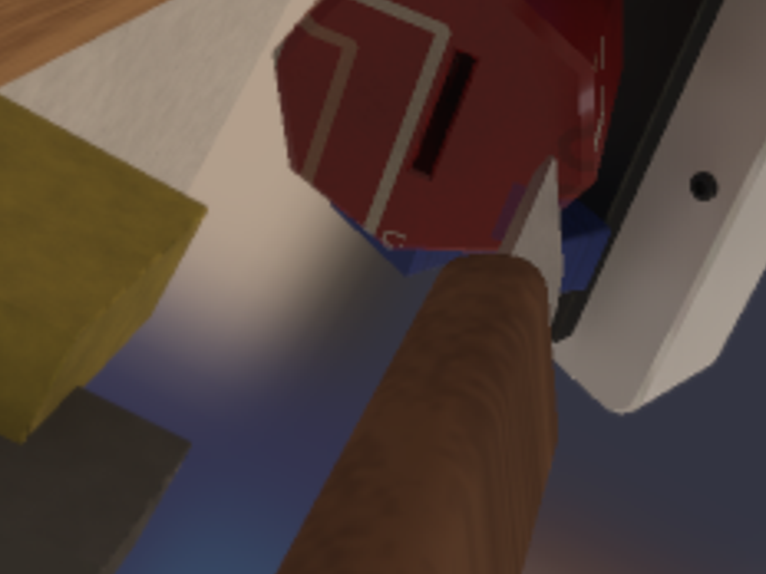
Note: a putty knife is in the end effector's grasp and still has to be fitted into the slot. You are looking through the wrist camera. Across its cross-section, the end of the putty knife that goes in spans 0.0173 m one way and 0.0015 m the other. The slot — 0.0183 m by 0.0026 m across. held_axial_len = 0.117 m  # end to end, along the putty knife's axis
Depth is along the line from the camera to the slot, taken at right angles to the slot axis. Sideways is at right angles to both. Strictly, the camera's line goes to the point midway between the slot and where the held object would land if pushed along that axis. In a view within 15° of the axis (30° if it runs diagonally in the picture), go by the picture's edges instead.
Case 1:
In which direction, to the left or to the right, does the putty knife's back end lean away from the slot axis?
Left
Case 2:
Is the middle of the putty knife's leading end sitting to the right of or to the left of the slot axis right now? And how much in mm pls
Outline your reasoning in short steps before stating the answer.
Tip at (556, 214), slot at (441, 116)
Gap along the axis ≈ 8.0 mm
Pushed straight in, it lands at (564, 182)
Its miss has a component of 138.6 px to the right
Scale that way ≈ 7.94 px/mm
Offset = 138.6 / 7.94 = 17.5 mm
Answer: Right, 17.5 mm
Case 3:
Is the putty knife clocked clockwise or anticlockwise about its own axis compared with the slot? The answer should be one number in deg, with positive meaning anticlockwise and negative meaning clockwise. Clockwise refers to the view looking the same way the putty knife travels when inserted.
26
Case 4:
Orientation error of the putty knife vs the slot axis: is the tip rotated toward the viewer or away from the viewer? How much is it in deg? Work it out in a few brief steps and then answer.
Tip at (556, 214)
50 mm back along its center line: (468, 441)
If it were straight, that would be at (476, 498)
The difference has a component of 48.7 px toward the viewer
At about 8.56 px/mm, that's 48.7 / 8.56 = 5.7 mm
Its back end leans asin(5.7 / 50) = 7° that way, so its tip points away from the viewer
Answer: Away, 7 degrees
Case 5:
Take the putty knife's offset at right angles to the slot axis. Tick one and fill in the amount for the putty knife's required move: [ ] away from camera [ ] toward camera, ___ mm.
Toward camera, 2.8 mm
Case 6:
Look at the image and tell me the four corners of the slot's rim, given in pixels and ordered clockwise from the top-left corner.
(455, 51), (475, 59), (429, 177), (410, 170)
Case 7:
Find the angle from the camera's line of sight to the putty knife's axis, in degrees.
25 degrees
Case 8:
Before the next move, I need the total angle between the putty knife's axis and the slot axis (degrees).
7 degrees
